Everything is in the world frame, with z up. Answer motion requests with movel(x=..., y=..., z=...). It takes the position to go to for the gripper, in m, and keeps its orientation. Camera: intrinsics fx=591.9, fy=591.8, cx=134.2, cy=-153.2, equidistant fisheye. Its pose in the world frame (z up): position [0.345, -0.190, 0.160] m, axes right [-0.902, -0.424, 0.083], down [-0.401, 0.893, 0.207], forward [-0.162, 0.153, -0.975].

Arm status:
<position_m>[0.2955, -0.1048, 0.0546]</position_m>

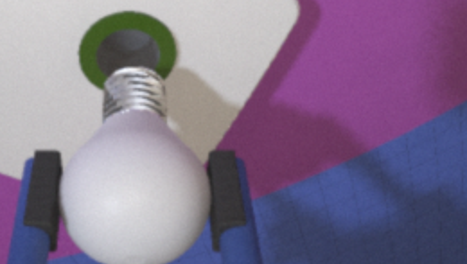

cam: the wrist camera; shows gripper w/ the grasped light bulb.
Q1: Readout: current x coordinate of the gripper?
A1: 0.2955 m
